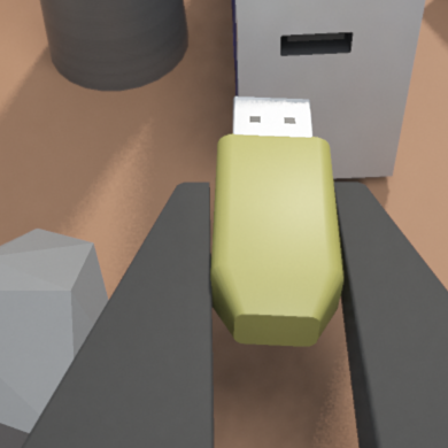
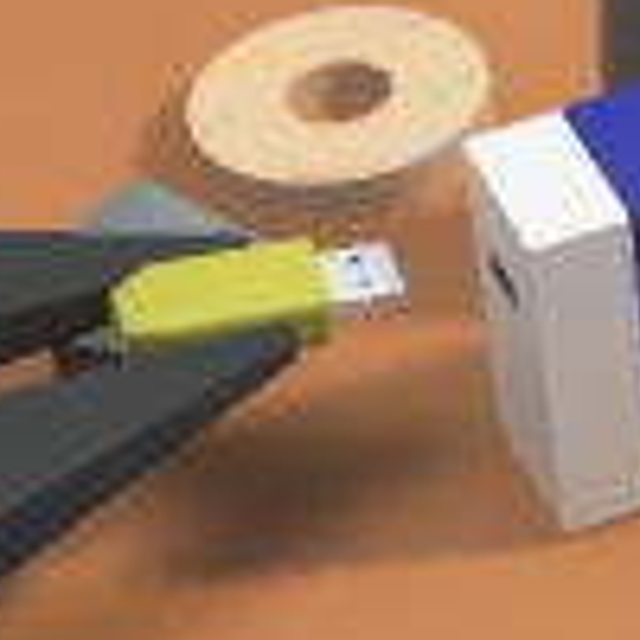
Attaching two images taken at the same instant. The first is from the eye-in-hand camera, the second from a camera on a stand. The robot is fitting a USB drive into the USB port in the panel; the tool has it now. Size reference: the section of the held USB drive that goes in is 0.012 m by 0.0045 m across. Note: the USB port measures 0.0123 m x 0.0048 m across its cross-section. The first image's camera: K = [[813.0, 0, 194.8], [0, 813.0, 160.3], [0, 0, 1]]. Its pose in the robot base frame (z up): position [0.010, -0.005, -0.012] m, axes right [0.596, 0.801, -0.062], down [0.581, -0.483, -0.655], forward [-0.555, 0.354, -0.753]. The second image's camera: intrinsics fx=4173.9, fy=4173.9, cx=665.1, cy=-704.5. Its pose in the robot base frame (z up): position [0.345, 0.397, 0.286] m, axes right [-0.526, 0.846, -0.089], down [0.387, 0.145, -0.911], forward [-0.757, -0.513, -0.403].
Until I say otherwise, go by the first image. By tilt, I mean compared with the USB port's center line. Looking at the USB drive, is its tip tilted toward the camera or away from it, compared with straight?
away

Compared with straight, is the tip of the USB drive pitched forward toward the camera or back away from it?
The tip is pitched back away from the camera.

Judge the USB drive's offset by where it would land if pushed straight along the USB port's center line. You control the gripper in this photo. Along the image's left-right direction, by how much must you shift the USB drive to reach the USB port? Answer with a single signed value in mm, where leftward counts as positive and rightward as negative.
-9 mm

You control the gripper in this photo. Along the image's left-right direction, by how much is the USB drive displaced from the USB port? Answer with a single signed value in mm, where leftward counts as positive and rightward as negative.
+9 mm

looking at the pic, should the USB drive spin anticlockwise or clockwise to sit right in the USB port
anticlockwise

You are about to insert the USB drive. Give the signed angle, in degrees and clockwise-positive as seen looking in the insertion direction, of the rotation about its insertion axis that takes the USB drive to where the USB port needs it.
-4°
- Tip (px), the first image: [271, 108]
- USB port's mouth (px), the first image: [316, 44]
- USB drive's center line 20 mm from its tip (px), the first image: [273, 196]
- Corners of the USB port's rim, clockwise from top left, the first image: [280, 35], [353, 31], [351, 53], [280, 56]
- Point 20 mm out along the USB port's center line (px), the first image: [328, 129]
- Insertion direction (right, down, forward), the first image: [0.00, -0.75, 0.66]
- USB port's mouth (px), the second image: [502, 277]
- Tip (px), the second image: [396, 276]
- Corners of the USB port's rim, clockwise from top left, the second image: [487, 242], [514, 287], [517, 312], [491, 268]
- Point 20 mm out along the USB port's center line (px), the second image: [378, 316]
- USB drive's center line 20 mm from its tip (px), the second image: [268, 299]
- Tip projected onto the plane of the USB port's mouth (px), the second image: [484, 249]
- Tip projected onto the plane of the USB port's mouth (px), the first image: [265, 48]

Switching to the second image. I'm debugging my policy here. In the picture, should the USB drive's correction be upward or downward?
Downward

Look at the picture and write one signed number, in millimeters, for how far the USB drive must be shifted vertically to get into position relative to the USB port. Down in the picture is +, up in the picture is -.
+5 mm
